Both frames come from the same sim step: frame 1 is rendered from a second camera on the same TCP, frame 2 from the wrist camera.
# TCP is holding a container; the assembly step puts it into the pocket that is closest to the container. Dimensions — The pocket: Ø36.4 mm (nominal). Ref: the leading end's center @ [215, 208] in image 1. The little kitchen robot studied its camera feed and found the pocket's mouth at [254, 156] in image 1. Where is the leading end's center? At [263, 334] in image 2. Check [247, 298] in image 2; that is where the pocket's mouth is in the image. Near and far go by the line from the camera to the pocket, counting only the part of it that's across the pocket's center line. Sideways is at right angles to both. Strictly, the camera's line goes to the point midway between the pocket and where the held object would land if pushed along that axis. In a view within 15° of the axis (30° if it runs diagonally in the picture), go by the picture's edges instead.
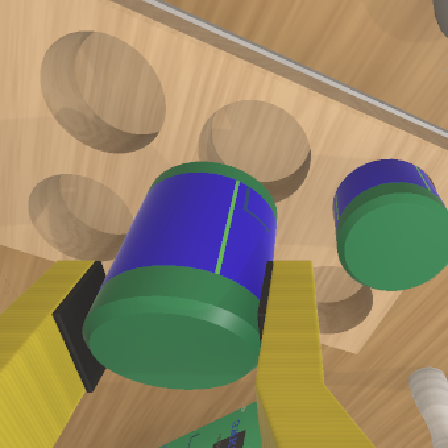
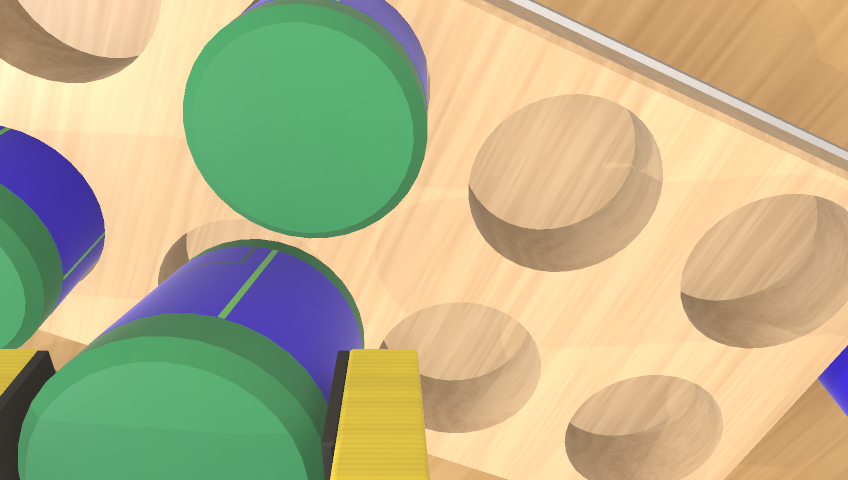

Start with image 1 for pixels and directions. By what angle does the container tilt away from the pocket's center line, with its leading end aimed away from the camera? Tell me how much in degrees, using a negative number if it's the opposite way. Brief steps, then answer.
Leading end at [215, 208]
30 mm back along its center line: [189, 299]
If it were straight, that would be at [182, 278]
The difference has a component of 20.3 px farther from the camera
At about 3.44 px/mm, that's 20.3 / 3.44 = 5.9 mm
Its rear end leans asin(5.9 / 30) = 11° that way, so its leading end points closer to the camera
Final answer: -11
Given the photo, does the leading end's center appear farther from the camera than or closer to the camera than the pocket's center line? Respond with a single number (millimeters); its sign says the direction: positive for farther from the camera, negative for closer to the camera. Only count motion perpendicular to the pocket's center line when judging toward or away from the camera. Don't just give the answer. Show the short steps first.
Image 1: leading end at [215, 208], pocket at [254, 156]
Image 2: leading end at [263, 334], pocket at [247, 298]
Let g be the gap along the axis, d the offset away from image 1's camera, and s the offset to the right in image 1
s ≈ -4.8 mm
In image 1 it looks 17.6 mm out along the axis: 0.4 g + 0.91 d + 0.04 s = 17.6
In image 2 it looks 4.8 mm out along the axis: 0.59 g - 0.81 d = 4.8
Solving: g = 21.8 mm, d = 10.0 mm
Final answer: +10.0
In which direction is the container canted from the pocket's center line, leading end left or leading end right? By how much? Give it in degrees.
6 deg left
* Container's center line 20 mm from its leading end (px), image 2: [229, 390]
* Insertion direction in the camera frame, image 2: [0.00, -0.47, 0.88]
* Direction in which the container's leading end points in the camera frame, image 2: [0.01, -0.27, 0.96]
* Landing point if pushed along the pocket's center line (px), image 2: [286, 269]
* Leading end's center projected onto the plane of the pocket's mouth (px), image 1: [230, 175]
